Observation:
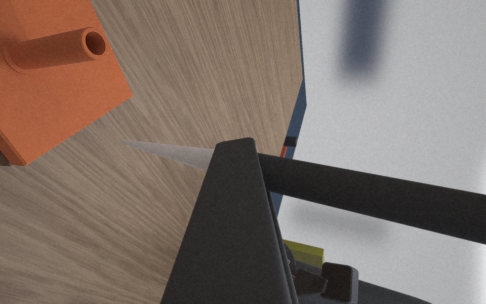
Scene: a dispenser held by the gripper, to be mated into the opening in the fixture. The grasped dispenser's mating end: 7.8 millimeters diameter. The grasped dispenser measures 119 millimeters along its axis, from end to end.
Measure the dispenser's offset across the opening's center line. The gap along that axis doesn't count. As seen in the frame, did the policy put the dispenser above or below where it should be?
Below

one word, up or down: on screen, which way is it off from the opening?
down

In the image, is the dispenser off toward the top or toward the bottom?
Bottom

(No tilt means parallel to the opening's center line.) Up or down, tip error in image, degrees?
Up 7°

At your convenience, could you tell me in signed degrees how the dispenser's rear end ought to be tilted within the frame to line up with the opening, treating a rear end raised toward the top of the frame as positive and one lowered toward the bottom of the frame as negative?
+7°

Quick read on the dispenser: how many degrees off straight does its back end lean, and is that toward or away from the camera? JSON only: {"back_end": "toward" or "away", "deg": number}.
{"back_end": "toward", "deg": 3}
